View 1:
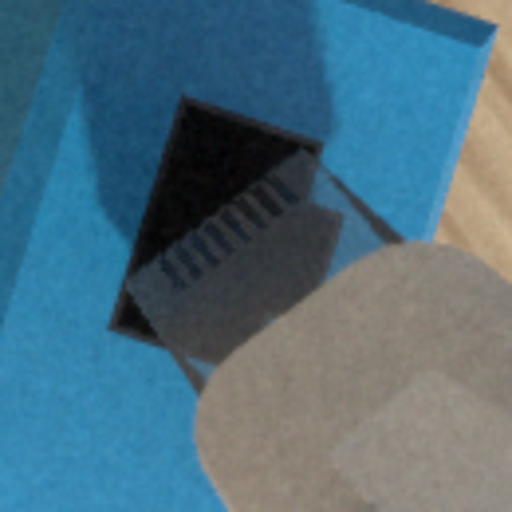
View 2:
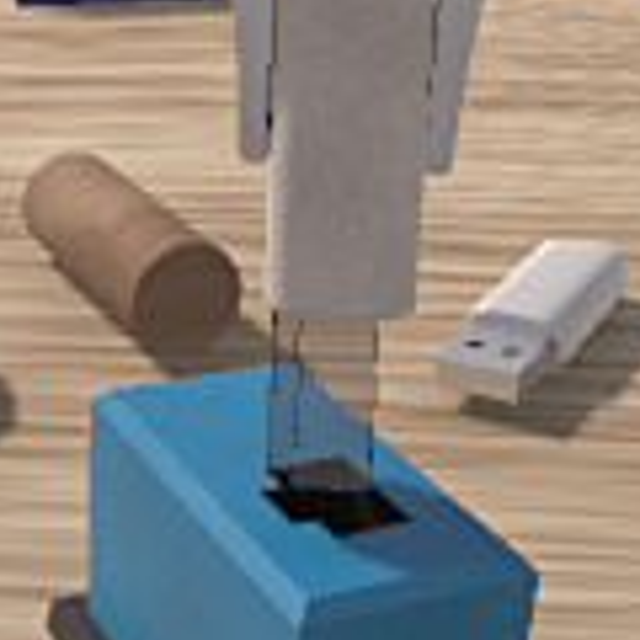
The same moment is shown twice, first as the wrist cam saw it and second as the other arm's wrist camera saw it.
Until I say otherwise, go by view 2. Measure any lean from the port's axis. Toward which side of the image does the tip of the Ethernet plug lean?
Right
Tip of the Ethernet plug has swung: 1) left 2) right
2
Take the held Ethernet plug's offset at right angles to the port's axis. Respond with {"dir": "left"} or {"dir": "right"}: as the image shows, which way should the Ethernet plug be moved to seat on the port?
{"dir": "right"}
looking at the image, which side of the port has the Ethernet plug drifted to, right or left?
left
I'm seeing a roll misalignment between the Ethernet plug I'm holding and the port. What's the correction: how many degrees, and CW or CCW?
31° CCW
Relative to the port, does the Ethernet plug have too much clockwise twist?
Yes.
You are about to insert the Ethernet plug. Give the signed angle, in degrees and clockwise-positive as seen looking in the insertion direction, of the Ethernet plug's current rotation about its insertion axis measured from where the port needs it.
+31°
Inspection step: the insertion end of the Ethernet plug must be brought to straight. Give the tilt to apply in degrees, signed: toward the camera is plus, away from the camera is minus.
-8°
